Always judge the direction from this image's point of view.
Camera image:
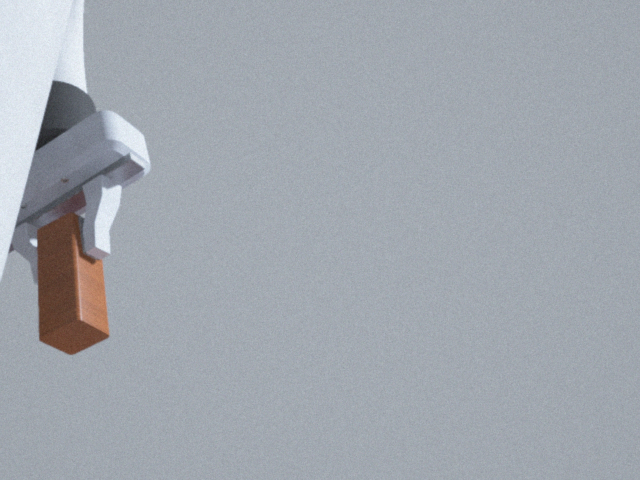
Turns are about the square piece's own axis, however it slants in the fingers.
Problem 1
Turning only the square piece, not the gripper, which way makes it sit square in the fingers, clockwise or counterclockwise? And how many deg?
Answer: counterclockwise, 5 deg
